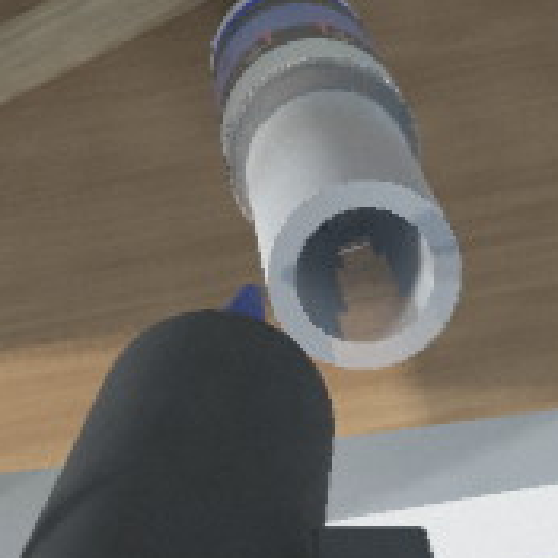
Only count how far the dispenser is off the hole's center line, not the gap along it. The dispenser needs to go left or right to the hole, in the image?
Right
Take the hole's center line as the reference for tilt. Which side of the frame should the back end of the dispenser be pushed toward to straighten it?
Right
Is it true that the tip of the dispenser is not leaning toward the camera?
Yes
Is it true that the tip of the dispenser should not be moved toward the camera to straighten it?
No
